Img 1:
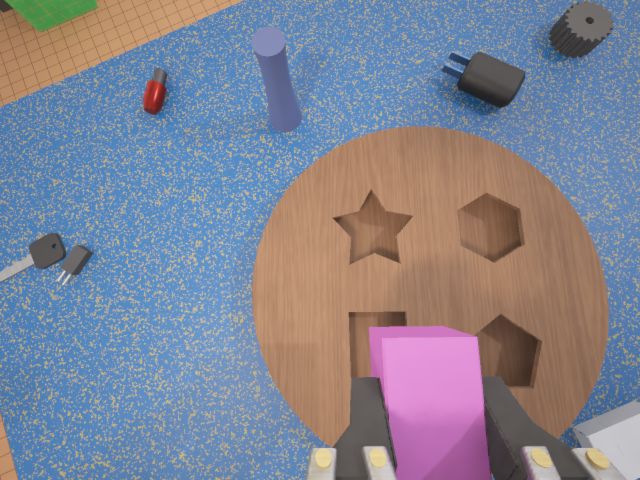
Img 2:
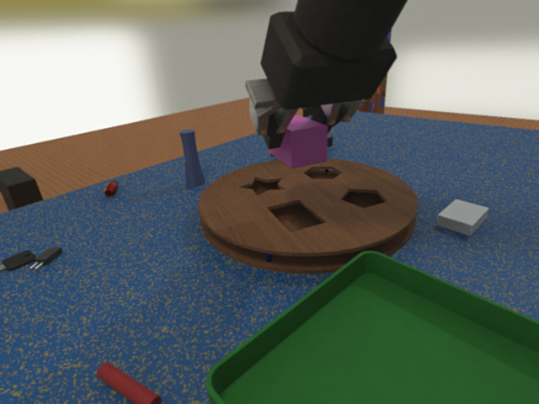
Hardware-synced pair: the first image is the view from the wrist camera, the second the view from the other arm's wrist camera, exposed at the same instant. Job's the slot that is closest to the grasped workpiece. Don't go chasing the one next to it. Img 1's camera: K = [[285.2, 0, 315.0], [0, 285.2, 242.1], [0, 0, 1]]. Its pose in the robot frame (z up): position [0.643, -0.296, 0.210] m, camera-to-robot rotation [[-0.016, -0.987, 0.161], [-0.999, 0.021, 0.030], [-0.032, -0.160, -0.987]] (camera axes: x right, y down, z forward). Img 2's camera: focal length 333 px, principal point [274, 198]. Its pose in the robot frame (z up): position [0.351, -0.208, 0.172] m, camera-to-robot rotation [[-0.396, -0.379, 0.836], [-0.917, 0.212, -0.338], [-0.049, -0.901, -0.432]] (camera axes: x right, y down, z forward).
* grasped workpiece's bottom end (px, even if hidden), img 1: [409, 385]
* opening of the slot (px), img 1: [379, 355]
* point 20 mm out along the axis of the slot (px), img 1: [386, 363]
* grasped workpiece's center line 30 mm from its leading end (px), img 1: [435, 415]
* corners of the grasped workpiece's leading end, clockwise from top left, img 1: [370, 328], [440, 327], [450, 445], [376, 445]
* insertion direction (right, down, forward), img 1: [0.03, 0.16, 0.99]
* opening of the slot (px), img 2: [295, 214]
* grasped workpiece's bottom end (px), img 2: [296, 157]
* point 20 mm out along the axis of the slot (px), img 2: [294, 195]
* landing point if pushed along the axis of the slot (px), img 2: [297, 213]
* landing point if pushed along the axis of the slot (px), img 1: [382, 355]

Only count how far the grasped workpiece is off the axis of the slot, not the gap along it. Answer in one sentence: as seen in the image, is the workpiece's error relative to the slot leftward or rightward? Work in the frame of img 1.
Its error is rightward.

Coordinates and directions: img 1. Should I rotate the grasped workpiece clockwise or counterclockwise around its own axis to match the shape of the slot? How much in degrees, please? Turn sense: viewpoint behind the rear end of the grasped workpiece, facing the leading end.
0.0°
